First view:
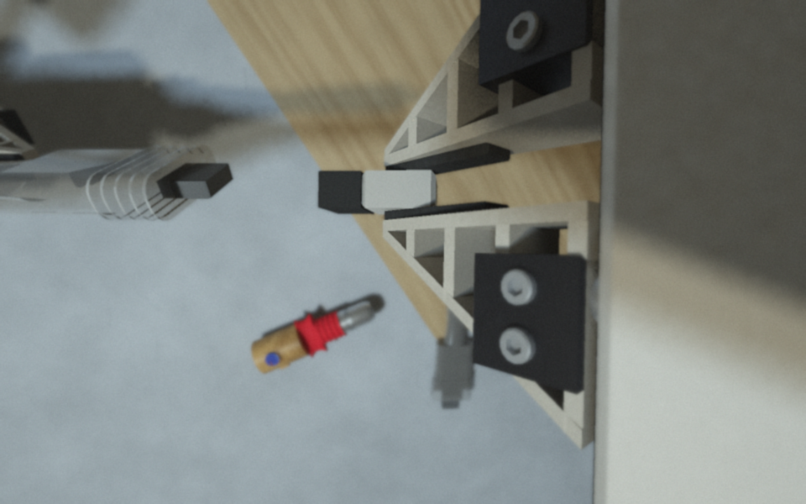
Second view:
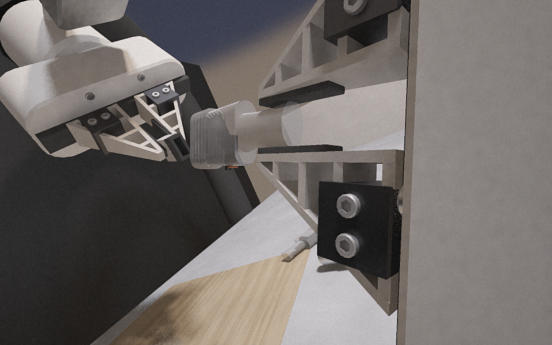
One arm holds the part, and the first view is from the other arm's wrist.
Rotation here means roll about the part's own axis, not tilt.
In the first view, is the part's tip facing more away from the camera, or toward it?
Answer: toward
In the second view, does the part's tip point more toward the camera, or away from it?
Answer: away
